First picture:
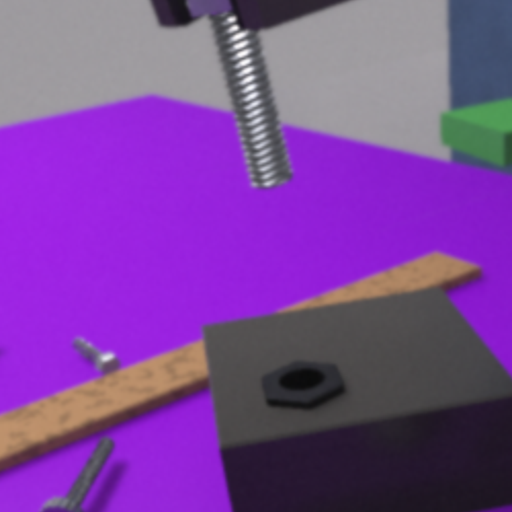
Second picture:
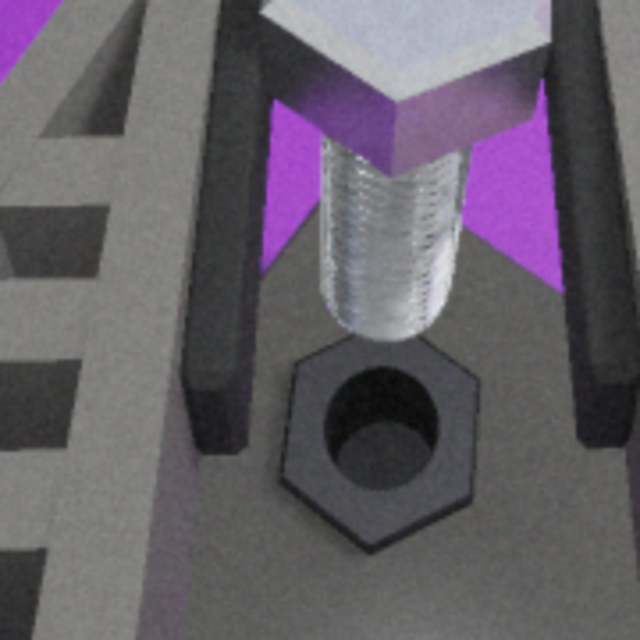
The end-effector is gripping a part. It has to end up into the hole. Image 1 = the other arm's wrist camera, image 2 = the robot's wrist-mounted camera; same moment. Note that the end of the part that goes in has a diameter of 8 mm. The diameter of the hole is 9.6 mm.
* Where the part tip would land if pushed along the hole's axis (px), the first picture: (298, 377)
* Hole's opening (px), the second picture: (381, 427)
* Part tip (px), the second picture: (385, 282)
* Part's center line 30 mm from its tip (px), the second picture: (407, 19)

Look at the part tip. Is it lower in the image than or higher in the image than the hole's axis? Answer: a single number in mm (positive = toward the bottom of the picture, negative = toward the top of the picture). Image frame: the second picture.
0.1
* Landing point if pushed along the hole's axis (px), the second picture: (393, 428)

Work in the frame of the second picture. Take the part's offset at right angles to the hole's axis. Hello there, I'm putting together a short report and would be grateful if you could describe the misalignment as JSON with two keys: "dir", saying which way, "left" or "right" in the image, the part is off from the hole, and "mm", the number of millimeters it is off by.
{"dir": "right", "mm": 1.0}

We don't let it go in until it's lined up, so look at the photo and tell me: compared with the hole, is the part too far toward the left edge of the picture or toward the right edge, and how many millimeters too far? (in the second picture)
Toward the right edge, 1.0 mm
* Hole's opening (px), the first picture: (301, 379)

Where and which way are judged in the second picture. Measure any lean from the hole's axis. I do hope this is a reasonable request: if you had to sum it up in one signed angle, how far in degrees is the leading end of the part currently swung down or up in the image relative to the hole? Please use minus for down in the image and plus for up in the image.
-5.9°

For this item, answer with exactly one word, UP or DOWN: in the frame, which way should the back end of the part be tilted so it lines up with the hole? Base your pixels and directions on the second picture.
DOWN
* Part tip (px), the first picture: (272, 181)
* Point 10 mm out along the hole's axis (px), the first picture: (295, 334)

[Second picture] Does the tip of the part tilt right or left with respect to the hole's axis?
Left

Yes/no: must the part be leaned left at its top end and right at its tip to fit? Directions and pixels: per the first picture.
no
